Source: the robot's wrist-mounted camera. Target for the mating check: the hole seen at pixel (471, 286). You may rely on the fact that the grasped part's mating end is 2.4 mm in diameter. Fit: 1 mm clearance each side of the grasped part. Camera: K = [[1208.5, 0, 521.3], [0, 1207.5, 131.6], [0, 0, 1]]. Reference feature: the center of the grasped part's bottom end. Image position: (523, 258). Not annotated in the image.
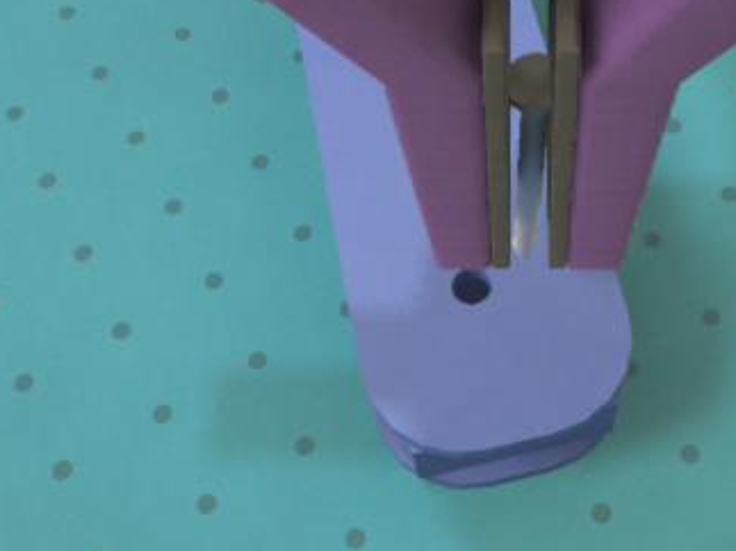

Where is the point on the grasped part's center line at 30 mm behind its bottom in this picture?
(535, 110)

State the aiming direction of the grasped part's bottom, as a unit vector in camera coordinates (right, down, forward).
[-0.03, 0.50, 0.87]

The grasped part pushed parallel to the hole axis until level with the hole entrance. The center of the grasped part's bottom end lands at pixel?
(523, 283)

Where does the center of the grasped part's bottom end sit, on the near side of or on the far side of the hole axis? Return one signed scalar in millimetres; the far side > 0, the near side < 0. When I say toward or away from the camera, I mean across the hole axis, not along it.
0

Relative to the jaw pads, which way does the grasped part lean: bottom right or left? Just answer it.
Left

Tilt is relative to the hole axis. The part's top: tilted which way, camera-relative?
Toward the camera.

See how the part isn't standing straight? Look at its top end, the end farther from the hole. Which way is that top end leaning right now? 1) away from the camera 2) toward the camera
2
